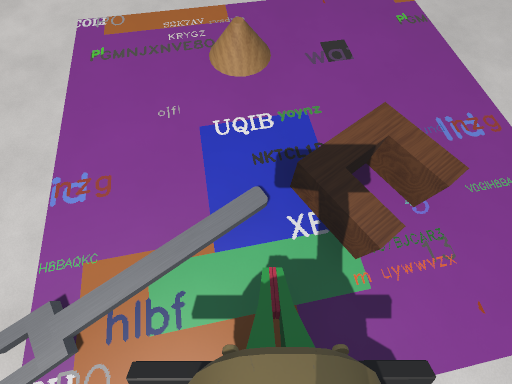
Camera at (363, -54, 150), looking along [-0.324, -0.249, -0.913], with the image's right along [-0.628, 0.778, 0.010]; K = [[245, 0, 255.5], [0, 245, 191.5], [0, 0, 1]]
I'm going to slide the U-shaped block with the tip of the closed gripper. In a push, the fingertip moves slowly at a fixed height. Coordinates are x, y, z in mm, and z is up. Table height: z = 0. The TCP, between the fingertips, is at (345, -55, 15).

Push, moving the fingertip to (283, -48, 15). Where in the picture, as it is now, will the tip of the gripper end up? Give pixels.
(343, 195)

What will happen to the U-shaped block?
It slides along with almost no turn.
